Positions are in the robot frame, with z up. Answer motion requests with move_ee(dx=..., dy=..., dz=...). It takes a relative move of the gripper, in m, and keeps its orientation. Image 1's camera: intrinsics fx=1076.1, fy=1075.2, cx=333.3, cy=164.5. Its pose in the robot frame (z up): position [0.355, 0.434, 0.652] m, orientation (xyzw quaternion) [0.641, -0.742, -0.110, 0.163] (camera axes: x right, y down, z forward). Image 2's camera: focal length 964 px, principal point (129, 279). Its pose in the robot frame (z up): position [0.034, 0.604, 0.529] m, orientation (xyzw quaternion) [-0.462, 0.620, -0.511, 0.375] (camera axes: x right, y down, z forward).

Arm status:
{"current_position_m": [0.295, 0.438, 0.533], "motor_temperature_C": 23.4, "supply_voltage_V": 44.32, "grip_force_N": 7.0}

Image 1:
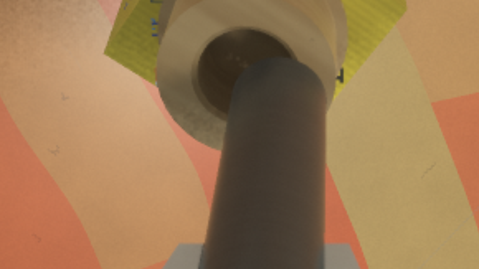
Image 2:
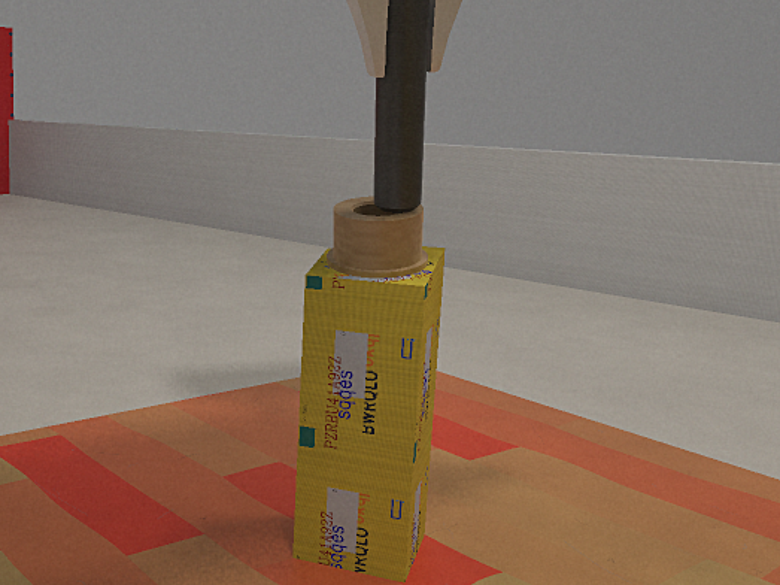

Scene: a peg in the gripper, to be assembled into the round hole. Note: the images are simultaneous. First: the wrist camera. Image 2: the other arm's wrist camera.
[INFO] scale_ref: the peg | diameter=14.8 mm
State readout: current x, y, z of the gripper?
[0.295, 0.438, 0.533]
